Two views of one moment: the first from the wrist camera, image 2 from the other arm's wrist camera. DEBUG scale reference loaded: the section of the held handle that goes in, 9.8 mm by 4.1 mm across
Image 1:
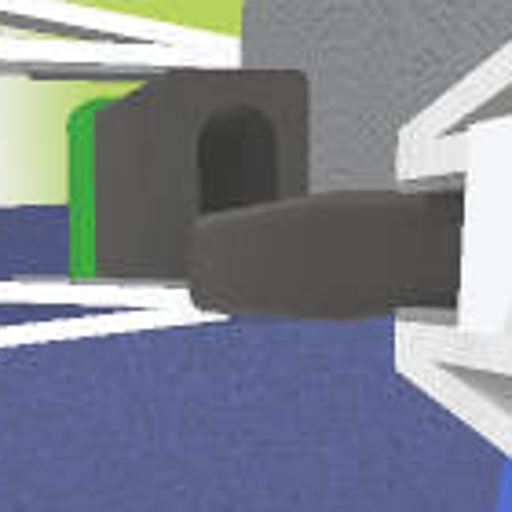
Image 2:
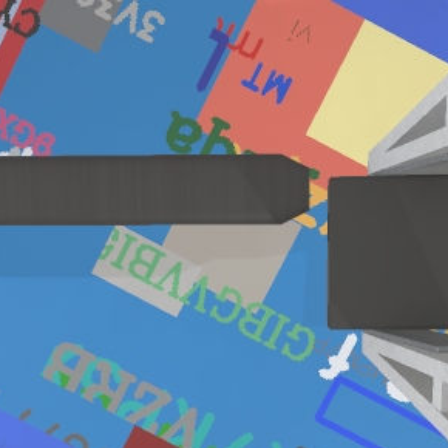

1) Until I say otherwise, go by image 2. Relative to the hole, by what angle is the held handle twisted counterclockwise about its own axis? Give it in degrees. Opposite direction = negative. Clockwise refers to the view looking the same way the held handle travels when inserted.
-3
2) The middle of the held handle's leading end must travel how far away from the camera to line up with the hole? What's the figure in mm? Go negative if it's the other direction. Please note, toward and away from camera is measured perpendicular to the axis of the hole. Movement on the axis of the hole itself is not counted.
4.0
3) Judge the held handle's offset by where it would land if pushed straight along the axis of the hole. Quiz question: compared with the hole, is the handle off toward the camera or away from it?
Toward it
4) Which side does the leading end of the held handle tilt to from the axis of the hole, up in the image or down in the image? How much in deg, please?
down, 1°
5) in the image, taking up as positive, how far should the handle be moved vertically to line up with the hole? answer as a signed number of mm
-9.6 mm
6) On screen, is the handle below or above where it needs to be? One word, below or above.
above
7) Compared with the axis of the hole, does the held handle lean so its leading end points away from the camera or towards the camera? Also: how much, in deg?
away, 2°
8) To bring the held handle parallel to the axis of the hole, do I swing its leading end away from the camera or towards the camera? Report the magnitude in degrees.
towards, 2°
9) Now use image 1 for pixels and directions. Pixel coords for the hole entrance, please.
[238, 174]
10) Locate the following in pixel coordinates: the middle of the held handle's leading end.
[200, 264]
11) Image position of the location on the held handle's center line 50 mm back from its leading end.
[357, 255]
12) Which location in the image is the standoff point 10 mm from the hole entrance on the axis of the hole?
[267, 166]
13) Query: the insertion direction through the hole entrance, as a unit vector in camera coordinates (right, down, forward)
[-0.22, -0.14, 0.97]
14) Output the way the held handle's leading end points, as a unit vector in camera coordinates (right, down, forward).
[-0.18, -0.15, 0.97]
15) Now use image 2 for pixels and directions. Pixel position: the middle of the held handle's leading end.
[309, 189]
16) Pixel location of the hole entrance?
[327, 256]
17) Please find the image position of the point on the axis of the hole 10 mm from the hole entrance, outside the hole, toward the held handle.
[260, 257]
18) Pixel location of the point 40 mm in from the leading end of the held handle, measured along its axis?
[31, 190]
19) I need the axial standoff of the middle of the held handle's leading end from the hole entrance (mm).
2.6 mm
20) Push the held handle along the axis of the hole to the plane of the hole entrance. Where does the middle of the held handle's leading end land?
[328, 189]
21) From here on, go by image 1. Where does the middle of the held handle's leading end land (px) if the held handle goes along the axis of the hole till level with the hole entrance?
[194, 264]
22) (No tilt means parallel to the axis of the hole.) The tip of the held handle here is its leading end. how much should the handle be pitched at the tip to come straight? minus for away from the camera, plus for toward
+2°
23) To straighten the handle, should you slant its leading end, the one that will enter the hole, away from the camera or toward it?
toward
